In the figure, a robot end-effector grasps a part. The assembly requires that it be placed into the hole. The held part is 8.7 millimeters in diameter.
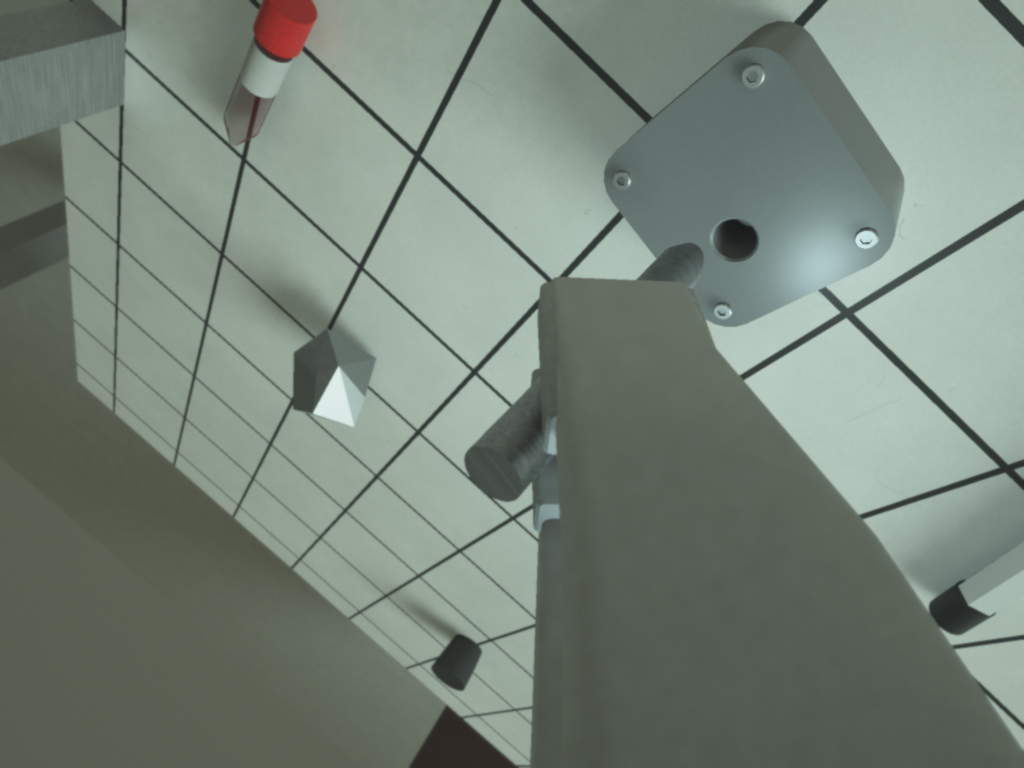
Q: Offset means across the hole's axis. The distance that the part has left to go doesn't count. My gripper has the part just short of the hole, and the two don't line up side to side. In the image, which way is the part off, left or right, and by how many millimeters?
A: Left, 5.9 mm

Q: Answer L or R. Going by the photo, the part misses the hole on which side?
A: L

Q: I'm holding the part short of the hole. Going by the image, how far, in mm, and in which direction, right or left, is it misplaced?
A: 5.9 mm, left

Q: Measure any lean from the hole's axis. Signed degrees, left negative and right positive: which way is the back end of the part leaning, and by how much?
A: -3°

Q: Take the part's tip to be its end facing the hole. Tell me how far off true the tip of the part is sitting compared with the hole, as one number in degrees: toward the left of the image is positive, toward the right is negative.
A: -3°

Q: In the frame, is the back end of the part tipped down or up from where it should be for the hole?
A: up
